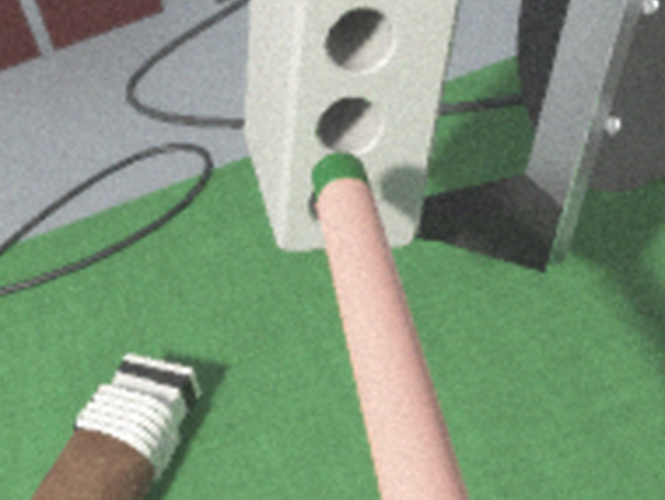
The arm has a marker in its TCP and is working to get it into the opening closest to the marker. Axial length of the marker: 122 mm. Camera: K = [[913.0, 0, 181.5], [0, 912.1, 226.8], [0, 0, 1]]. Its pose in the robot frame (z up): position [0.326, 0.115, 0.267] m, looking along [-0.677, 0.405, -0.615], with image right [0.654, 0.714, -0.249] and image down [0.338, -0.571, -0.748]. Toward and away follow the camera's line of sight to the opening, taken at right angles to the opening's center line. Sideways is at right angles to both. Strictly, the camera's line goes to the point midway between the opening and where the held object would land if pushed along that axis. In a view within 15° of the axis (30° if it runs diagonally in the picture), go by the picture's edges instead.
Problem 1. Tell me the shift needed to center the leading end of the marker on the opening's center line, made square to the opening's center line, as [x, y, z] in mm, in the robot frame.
[4.6, 6.0, -1.4]
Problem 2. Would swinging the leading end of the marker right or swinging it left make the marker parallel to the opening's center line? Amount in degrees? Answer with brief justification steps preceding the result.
Leading end at (337, 172)
50 mm back along its center line: (377, 319)
If it were straight, that would be at (399, 313)
The difference has a component of 23.4 px left
At about 5.62 px/mm, that's 23.4 / 5.62 = 4.2 mm
Its rear end leans asin(4.2 / 50) = 5° that way, so its leading end points right
Final answer: Left, 5°
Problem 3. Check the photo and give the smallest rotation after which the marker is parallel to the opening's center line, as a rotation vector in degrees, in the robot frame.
[-1, 0, 5]
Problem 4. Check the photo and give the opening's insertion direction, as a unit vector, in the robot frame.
[-0.80, 0.59, -0.07]
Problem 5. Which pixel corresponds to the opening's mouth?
(350, 127)
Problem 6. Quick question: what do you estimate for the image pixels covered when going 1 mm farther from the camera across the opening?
3.5
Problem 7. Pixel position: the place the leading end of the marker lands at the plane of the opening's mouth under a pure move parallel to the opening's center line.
(319, 130)
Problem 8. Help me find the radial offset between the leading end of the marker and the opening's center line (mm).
7.6 mm
